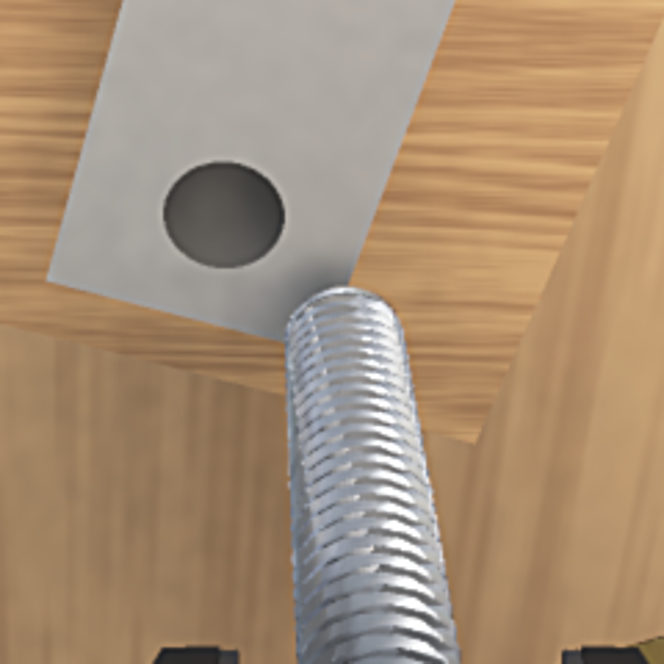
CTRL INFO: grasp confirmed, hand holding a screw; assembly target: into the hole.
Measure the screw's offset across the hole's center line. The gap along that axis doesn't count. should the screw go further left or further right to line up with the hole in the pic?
further left
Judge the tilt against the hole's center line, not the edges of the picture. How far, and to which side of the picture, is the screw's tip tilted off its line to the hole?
3° to the left
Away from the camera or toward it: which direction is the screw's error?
Away from the camera.
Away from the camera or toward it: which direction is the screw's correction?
Toward the camera.
